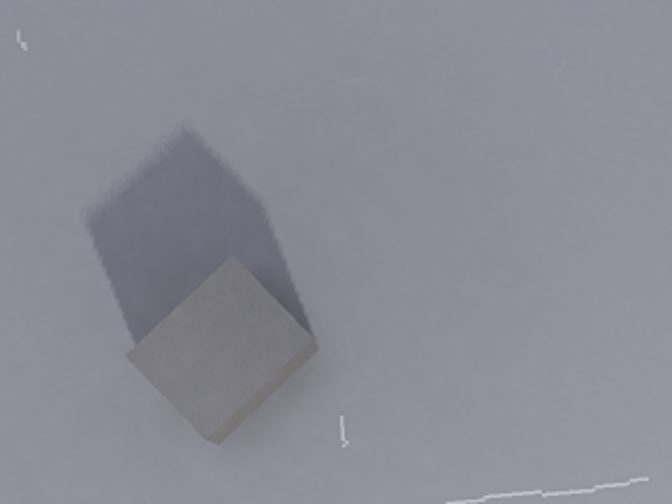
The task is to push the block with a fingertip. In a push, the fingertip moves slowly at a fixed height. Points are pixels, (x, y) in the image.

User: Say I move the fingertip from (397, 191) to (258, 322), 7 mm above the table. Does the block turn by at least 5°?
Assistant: No
